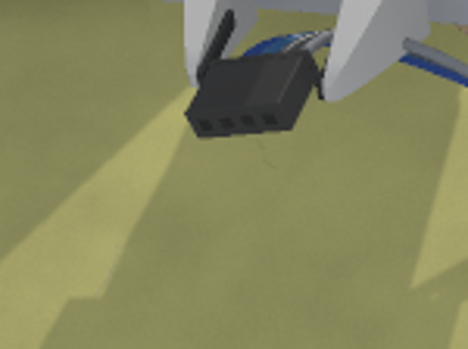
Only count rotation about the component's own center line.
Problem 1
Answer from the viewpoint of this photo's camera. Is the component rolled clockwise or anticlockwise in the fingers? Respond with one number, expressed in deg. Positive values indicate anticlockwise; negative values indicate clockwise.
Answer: 17
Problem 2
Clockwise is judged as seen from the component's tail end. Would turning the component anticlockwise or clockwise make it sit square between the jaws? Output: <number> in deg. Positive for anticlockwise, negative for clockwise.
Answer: 17
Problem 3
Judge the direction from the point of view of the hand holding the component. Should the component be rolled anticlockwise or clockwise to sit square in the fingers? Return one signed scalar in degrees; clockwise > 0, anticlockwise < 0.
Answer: -17
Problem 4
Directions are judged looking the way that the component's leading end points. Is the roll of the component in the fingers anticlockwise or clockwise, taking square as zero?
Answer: Clockwise
